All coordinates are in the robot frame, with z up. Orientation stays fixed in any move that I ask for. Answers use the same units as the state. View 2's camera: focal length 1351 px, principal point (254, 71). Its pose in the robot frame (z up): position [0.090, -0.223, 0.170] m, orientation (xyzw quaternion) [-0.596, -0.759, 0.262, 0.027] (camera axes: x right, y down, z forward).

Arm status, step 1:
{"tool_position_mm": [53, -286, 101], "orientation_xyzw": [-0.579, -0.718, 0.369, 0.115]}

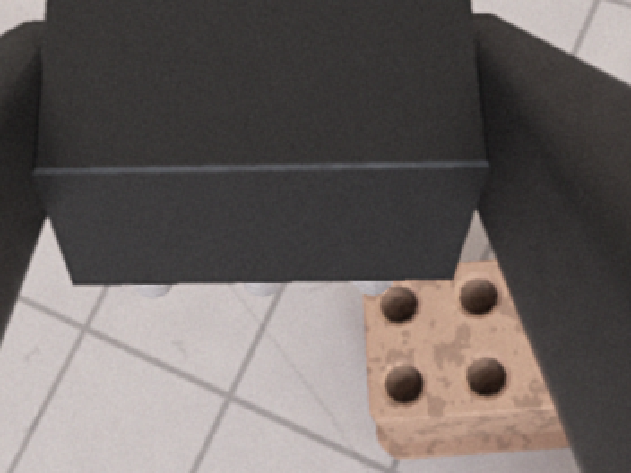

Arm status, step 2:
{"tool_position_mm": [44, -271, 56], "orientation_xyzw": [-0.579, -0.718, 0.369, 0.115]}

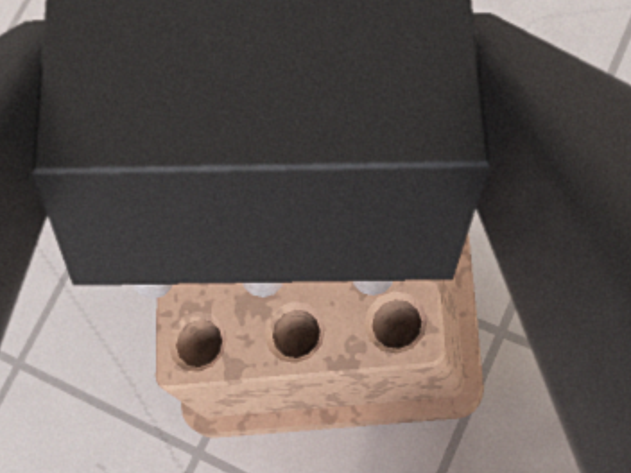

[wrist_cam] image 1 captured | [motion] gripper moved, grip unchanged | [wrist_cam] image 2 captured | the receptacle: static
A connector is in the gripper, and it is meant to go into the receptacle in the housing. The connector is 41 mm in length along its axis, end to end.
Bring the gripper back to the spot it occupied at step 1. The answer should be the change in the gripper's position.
[9, -15, 45]
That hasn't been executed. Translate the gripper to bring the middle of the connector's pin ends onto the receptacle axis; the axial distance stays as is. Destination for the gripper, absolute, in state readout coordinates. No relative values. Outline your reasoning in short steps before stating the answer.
Now at [44, -271, 56]
Move by [2, 1, 0]
x: 44 + 2 = 46
y: -271 + 1 = -270
z: 56 + 0 = 56
=> [46, -270, 56]
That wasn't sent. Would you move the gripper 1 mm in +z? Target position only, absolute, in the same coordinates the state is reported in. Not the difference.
[44, -271, 57]
